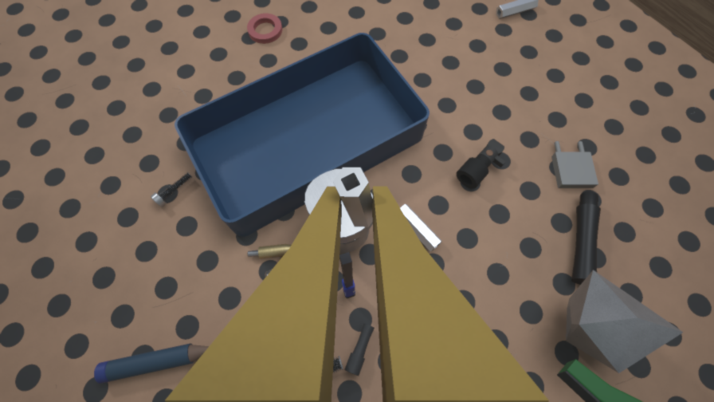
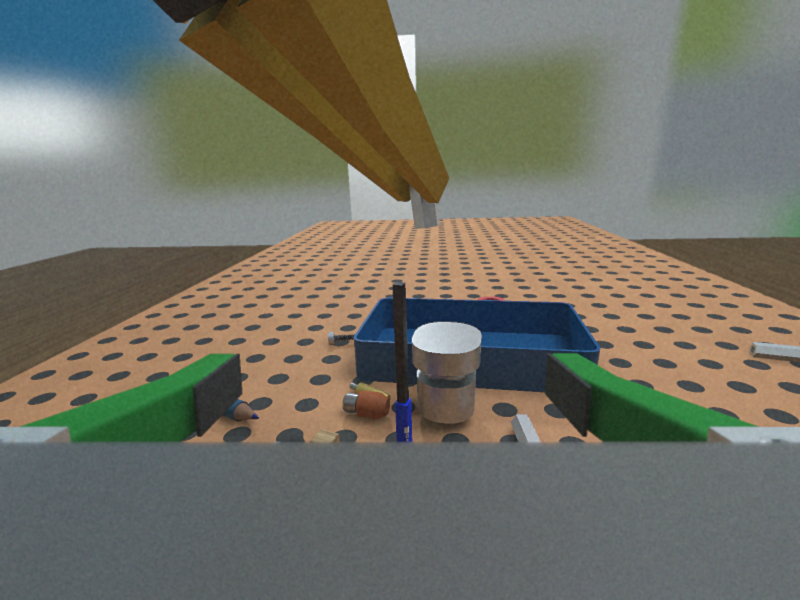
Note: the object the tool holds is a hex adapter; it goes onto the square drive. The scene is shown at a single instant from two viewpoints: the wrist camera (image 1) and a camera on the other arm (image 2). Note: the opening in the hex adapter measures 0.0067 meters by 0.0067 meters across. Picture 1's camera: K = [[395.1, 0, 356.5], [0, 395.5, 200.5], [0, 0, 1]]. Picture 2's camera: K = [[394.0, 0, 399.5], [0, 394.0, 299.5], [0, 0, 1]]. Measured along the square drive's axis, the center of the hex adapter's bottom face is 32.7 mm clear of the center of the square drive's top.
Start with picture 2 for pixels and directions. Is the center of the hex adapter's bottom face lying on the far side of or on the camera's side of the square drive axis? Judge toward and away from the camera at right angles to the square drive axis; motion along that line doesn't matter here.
far side

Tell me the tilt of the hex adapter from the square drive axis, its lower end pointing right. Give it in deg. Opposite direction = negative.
7

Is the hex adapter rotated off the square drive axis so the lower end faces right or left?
right

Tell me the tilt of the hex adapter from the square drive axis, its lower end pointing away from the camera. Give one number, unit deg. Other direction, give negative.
-2

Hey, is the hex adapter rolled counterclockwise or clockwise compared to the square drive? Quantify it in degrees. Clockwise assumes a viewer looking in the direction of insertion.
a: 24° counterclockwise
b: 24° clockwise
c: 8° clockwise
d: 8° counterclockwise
d
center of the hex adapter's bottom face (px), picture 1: (362, 215)
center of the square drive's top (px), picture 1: (345, 258)
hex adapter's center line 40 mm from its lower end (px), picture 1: (353, 188)
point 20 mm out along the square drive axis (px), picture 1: (344, 249)
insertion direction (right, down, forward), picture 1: [0.00, 0.38, 0.93]
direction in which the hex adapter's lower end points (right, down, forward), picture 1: [0.12, 0.33, 0.94]
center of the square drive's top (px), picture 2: (398, 283)
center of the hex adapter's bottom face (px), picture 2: (427, 226)
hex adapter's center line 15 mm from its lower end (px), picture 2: (424, 200)
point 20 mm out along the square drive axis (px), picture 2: (397, 250)
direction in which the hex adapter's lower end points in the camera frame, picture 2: [0.15, 0.95, 0.28]
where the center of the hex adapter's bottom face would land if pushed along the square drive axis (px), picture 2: (427, 279)
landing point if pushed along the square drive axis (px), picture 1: (361, 233)

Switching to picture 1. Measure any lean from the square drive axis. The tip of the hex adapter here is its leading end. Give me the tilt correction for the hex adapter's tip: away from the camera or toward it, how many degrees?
Toward the camera, 2°

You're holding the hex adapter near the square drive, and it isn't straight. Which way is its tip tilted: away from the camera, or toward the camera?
away
